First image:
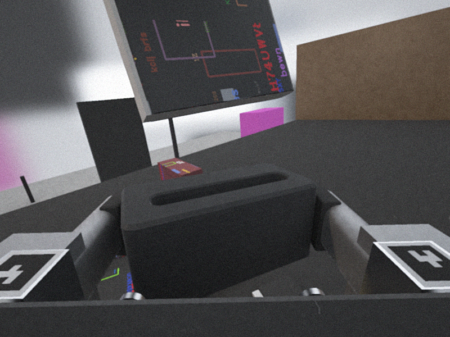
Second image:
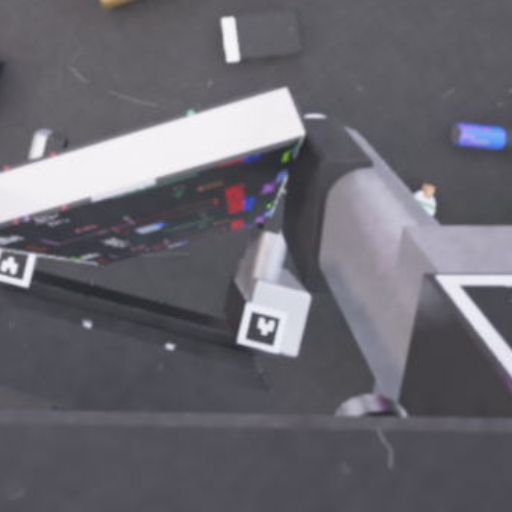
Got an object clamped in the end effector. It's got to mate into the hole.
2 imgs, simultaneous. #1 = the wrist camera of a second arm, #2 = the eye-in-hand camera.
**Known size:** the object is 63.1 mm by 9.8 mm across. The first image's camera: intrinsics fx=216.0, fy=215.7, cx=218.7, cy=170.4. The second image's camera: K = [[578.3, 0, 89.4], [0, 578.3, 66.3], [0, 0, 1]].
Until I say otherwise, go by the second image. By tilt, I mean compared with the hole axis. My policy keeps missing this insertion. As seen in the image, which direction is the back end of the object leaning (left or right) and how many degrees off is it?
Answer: Left, 11 degrees
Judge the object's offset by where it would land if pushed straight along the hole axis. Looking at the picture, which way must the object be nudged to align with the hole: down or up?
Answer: Up
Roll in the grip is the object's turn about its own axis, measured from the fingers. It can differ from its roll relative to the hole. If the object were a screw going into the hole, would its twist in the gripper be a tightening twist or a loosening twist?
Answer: It would be a loosening twist of 14 degrees.
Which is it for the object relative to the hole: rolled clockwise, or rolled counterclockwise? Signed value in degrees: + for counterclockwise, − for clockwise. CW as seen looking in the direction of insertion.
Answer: 7
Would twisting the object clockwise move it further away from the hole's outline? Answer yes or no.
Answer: No
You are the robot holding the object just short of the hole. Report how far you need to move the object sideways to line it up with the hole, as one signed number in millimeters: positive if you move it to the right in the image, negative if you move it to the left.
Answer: -0.9 mm
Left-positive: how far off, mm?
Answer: -0.9 mm
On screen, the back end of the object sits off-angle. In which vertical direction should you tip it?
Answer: Down
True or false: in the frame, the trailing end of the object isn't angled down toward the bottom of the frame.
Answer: True
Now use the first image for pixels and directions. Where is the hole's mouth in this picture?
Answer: (226, 185)
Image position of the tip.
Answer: (229, 104)
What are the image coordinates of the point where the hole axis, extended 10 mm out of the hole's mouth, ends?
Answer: (225, 164)
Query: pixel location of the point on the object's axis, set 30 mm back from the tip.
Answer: (205, 23)
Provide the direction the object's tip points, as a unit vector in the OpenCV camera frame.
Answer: [0.29, 0.95, 0.06]
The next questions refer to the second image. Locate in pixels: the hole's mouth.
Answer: (168, 195)
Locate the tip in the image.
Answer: (179, 229)
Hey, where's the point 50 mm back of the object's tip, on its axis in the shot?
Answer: (161, 212)
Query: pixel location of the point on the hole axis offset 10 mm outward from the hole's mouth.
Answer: (170, 200)
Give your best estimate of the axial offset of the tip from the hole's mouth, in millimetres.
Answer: 34.4 mm
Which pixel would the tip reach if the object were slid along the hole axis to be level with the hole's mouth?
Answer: (171, 209)
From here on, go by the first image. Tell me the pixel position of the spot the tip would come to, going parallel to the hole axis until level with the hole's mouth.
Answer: (231, 190)
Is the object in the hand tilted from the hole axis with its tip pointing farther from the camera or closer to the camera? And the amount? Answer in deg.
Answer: closer, 14°
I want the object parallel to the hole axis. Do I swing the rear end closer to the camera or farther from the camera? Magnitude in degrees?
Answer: closer, 14°
